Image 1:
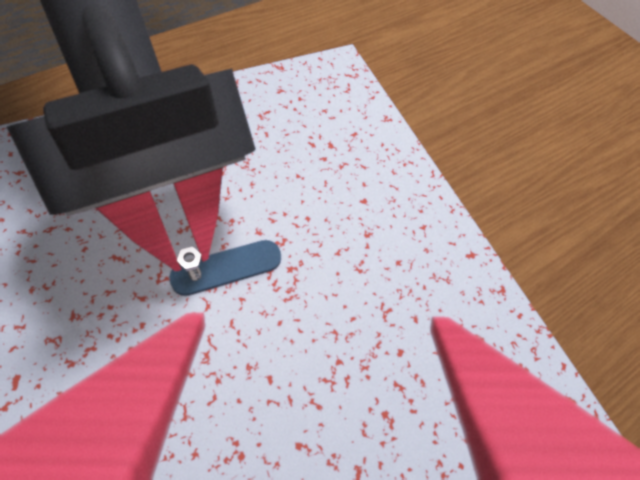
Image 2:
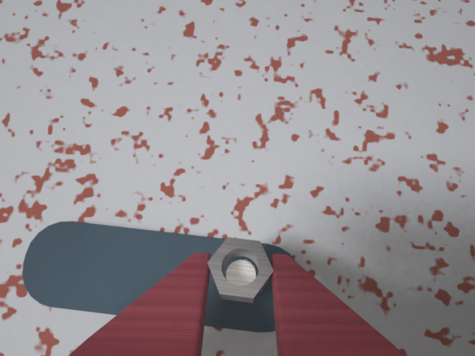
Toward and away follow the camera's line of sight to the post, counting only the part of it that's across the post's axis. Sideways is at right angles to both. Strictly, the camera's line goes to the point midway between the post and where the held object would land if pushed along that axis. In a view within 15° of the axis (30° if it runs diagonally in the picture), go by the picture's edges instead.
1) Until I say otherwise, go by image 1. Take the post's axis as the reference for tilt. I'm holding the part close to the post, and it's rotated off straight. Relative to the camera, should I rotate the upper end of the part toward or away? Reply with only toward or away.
away
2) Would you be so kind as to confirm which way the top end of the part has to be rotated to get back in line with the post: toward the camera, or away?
Away
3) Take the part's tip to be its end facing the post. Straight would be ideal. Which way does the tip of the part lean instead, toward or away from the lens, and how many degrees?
Away from the lens, 8°
